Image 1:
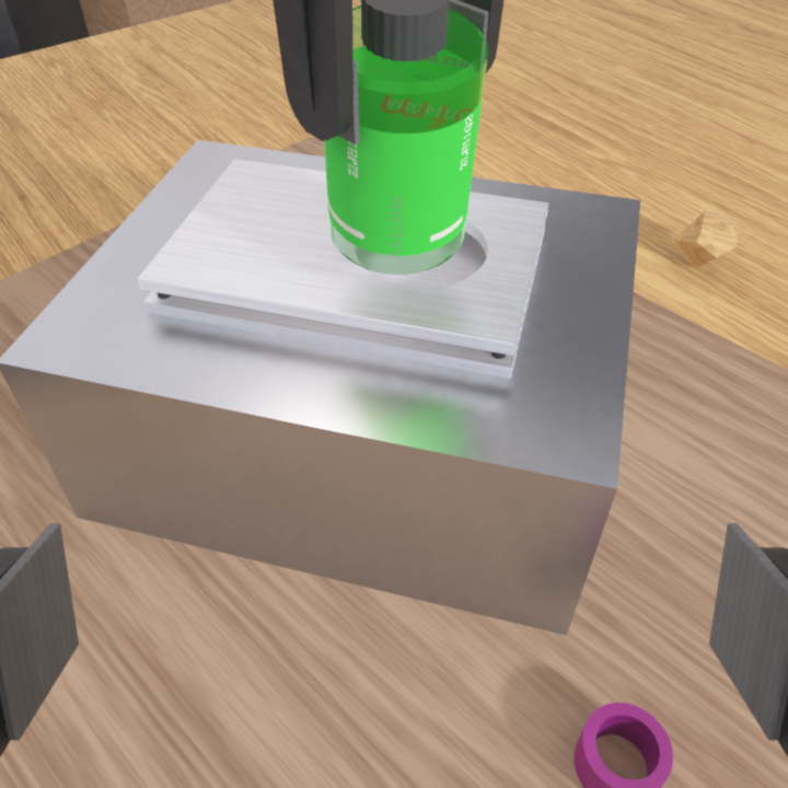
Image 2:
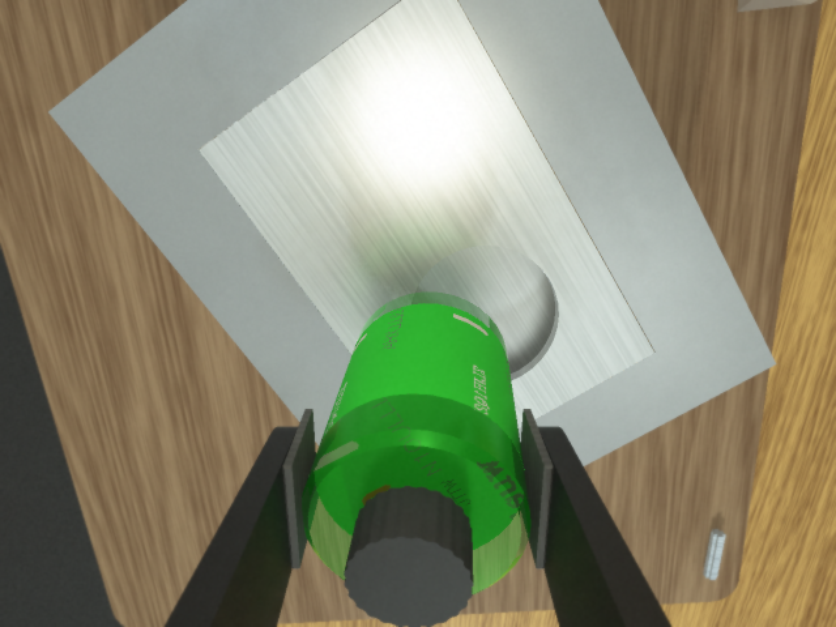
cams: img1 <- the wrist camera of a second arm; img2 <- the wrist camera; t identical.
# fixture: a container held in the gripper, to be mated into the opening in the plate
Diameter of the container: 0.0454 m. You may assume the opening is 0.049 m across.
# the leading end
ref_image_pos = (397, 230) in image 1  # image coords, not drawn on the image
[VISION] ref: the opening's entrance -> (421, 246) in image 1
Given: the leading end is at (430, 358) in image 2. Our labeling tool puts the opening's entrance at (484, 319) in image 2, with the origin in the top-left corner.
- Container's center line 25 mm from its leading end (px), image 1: (399, 169)
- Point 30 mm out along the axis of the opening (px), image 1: (423, 173)
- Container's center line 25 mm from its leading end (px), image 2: (426, 406)
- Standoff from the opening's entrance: 1.8 cm
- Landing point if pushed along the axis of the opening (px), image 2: (429, 336)
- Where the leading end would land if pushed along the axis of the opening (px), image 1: (397, 274)
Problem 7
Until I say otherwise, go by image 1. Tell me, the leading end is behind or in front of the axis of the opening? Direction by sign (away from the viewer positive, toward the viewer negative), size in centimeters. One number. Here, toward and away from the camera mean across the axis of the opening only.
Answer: -1.7
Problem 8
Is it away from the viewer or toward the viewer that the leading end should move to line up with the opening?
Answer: Away
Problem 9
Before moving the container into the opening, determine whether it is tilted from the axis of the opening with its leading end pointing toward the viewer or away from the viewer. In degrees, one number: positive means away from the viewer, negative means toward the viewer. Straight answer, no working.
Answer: 8
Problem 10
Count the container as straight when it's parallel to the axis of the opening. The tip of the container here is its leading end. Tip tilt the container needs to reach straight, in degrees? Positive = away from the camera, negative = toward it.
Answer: -8°
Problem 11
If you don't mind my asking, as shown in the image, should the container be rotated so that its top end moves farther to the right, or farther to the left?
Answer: Its top end should move 2° farther to the left.
